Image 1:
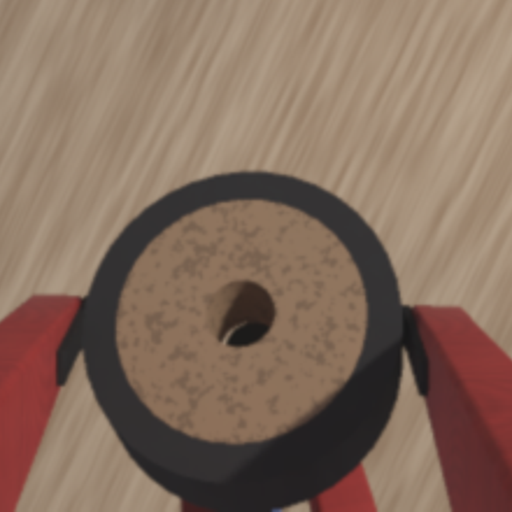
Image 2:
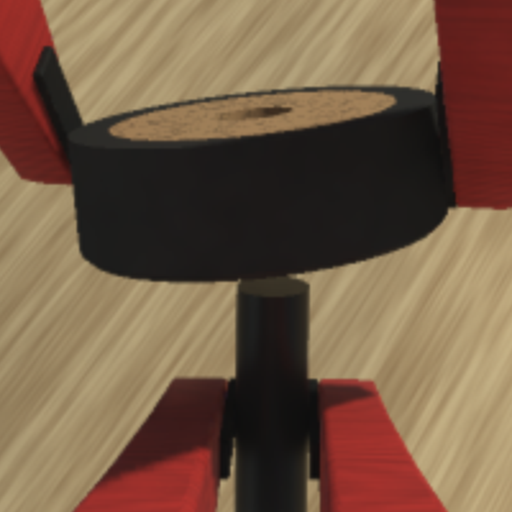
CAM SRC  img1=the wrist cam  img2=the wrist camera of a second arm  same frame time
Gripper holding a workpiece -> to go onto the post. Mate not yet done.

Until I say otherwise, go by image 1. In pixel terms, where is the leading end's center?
(252, 353)
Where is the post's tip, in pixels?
(254, 350)
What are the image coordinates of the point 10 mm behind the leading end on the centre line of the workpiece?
(243, 322)
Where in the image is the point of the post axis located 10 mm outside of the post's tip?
(254, 319)
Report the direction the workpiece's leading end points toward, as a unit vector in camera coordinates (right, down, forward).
[0.10, 0.65, 0.75]
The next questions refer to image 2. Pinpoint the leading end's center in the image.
(265, 232)
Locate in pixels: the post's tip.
(272, 286)
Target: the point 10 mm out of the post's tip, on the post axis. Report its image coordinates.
(273, 195)
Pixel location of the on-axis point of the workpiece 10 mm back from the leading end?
(255, 139)
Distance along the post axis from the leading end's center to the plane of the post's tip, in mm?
6.7 mm
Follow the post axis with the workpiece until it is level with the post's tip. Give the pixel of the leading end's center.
(264, 294)
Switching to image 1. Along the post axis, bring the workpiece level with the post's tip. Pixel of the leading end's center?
(252, 373)
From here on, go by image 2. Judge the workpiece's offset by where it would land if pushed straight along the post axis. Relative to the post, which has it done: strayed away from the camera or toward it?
toward
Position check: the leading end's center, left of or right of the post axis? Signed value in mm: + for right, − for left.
-0.9
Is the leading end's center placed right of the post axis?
No
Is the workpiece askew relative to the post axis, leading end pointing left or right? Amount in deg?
Right, 6°
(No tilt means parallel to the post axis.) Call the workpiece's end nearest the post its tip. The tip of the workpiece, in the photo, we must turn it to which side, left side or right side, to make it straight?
left
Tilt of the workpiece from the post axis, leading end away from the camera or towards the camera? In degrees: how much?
Towards, 1°
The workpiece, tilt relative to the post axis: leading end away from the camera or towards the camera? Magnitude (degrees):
Towards, 1°
